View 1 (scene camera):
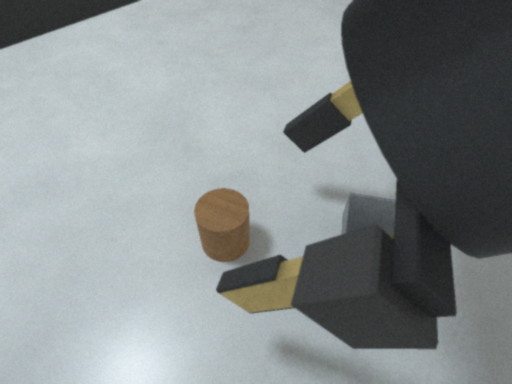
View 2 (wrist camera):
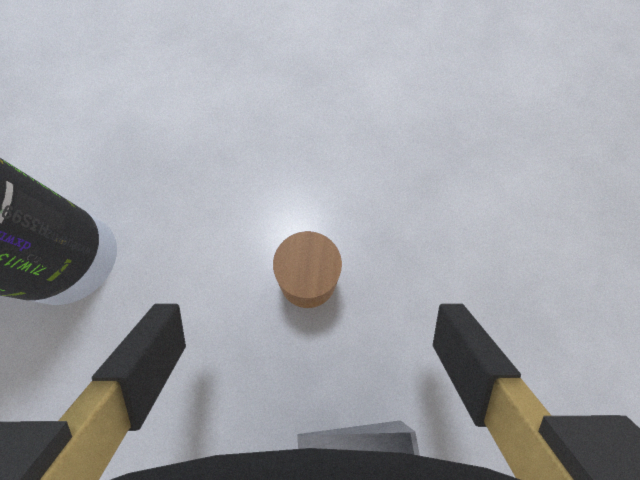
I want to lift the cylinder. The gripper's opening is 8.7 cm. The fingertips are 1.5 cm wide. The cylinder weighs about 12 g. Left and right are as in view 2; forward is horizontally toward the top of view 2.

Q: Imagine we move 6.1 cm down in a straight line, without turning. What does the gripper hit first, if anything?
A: The table
